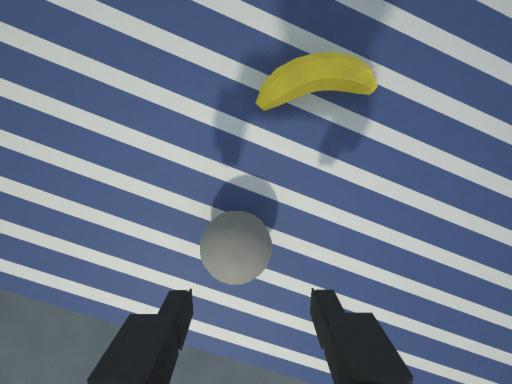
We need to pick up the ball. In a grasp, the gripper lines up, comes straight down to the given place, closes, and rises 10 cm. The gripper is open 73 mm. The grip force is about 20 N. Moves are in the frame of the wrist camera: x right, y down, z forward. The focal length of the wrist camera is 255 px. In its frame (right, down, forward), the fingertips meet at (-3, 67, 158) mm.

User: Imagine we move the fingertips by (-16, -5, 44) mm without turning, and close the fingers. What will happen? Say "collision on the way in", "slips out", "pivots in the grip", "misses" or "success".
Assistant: misses

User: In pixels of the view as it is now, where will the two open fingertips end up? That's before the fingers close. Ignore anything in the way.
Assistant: (186, 270) and (278, 269)

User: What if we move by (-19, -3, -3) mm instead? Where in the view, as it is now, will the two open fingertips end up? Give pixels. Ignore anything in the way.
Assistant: (160, 297) and (280, 297)

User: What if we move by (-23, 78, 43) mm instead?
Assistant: (177, 377) and (270, 376)

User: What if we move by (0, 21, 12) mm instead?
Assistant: (197, 325) and (306, 324)

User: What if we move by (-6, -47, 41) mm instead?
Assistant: (198, 217) and (291, 217)

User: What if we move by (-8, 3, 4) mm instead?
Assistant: (181, 303) and (296, 302)

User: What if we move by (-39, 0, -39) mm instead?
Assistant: (87, 337) and (244, 335)

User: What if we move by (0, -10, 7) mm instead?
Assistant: (195, 281) and (308, 280)
